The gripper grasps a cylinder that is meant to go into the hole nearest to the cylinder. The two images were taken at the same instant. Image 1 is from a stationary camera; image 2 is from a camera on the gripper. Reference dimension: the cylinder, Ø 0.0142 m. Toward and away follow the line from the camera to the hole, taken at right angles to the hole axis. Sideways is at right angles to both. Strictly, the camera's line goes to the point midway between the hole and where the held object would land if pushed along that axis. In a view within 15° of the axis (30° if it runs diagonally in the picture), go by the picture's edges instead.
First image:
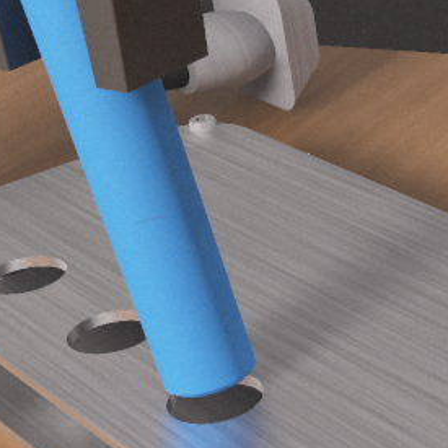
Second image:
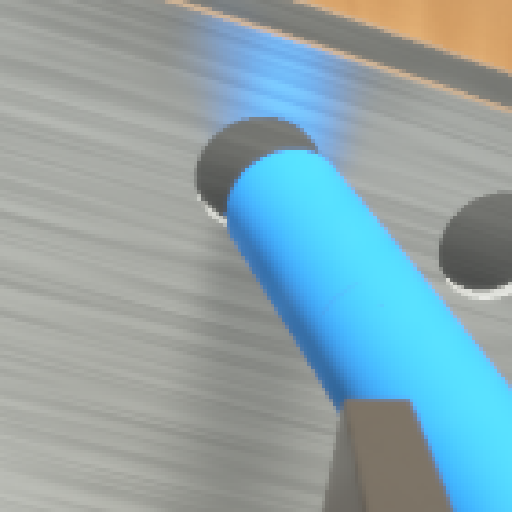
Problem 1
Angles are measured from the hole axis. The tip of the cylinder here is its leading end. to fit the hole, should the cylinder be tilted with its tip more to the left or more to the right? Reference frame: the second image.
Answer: right
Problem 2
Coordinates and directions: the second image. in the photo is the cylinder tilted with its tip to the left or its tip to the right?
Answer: left
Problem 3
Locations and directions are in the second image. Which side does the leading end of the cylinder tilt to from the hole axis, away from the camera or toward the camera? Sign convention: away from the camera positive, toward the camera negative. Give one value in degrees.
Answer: -4.3
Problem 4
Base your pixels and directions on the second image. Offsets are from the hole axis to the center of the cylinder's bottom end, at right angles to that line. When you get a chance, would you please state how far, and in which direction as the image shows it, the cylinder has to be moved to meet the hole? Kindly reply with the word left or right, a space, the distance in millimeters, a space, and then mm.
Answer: left 1.5 mm
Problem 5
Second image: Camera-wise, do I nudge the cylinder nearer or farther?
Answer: nearer
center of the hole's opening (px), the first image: [215, 397]
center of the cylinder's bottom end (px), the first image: [212, 377]
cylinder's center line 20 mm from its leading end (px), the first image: [170, 258]
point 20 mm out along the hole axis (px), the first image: [189, 281]
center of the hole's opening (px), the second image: [259, 175]
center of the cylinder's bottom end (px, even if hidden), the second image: [282, 202]
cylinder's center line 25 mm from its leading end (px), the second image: [364, 318]
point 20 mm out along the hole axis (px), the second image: [288, 261]
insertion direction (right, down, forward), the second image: [0.00, -0.49, 0.87]
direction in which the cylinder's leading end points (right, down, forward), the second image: [-0.17, -0.49, 0.85]
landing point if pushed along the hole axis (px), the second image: [281, 198]
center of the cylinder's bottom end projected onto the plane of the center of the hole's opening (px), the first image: [213, 384]
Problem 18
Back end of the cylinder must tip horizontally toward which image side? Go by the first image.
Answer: Right
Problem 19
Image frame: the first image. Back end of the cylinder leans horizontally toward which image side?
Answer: Left
